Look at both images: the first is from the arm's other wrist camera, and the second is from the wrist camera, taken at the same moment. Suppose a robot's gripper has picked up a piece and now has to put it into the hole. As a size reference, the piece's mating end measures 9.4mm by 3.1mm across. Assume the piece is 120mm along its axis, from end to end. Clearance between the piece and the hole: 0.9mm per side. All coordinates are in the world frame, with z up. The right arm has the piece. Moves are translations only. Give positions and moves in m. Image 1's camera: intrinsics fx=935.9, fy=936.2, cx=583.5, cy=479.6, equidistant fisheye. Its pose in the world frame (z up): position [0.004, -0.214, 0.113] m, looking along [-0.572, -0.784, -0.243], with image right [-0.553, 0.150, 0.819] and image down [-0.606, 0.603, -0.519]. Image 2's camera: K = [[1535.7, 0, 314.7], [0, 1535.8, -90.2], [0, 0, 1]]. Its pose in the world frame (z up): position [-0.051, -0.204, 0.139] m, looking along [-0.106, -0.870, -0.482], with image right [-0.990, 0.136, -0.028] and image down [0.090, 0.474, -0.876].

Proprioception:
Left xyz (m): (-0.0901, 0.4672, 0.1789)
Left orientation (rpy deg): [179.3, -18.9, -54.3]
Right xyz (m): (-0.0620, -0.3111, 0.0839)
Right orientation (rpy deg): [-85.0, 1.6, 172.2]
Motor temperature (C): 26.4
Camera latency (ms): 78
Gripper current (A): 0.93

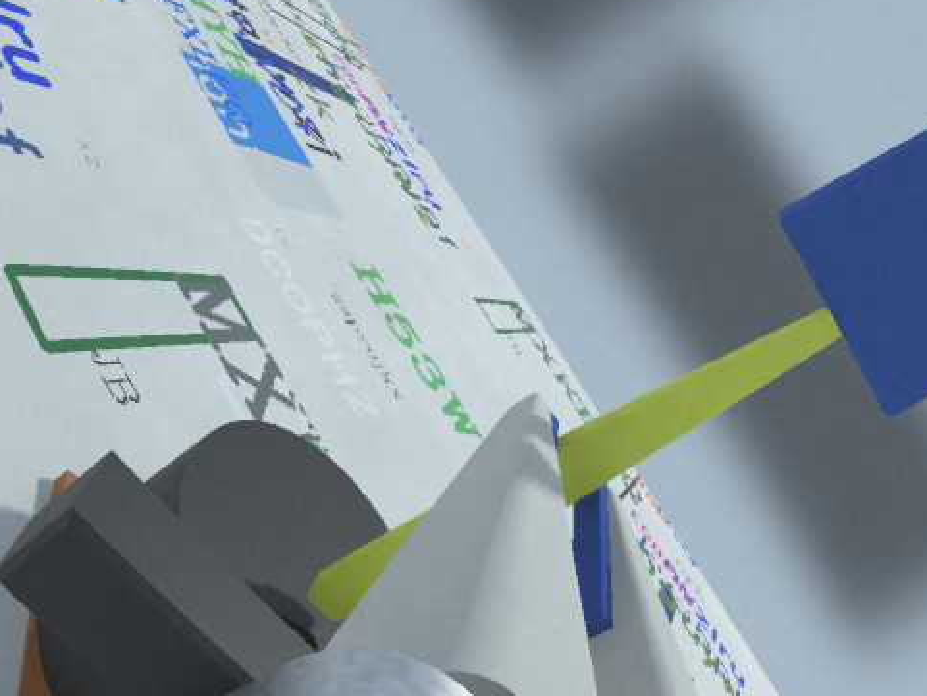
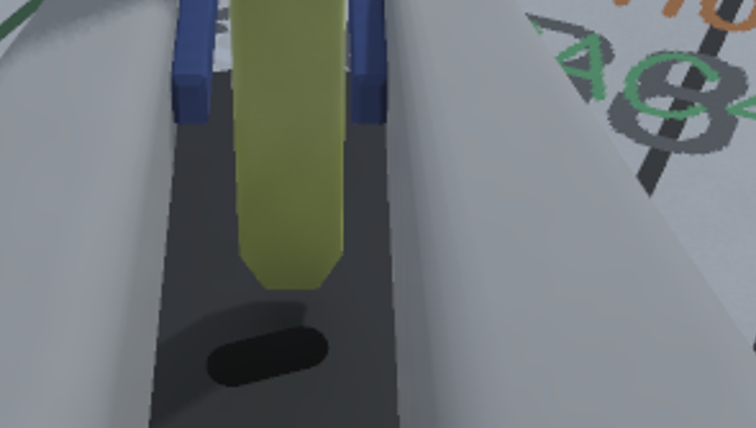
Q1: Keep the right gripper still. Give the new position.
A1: (-0.0620, -0.3111, 0.0839)

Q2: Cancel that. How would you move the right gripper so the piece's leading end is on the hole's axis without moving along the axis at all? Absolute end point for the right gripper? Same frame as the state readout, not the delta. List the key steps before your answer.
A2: Now at (-0.0620, -0.3111, 0.0839)
Move by (0.0029, 0.0062, -0.0005)
x: -0.0620 + 0.0029 = -0.0591
y: -0.3111 + 0.0062 = -0.3049
z: 0.0839 - 0.0005 = 0.0834
Final answer: (-0.0591, -0.3049, 0.0834)
